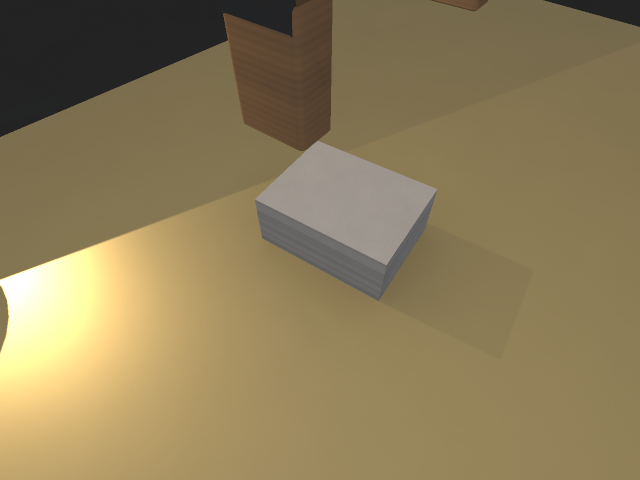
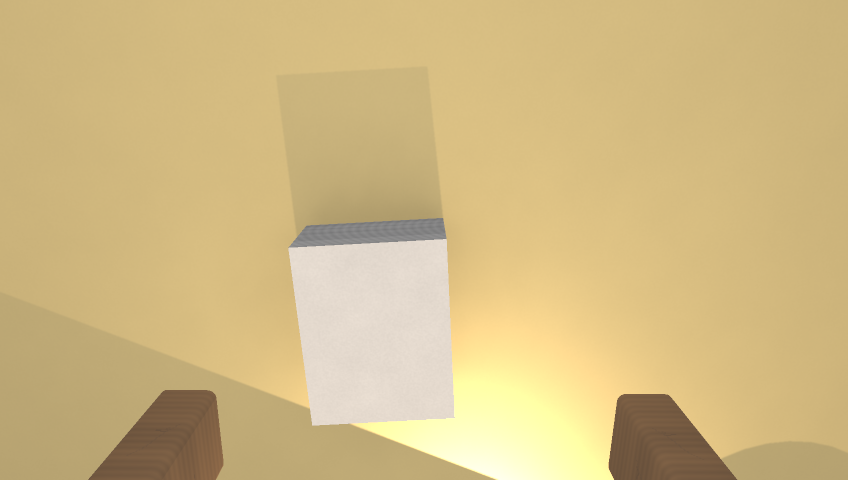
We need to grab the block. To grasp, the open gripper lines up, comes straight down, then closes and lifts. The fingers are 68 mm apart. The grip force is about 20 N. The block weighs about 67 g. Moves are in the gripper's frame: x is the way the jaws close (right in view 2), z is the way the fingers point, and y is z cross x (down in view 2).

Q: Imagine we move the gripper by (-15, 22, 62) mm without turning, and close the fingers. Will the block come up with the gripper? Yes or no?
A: No

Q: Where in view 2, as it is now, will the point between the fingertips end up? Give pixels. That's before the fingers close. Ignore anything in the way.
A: (368, 362)

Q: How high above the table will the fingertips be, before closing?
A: 34 mm

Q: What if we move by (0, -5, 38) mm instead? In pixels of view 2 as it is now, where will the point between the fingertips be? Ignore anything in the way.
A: (418, 312)

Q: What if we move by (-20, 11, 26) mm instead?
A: (327, 399)

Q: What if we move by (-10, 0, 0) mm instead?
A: (360, 428)
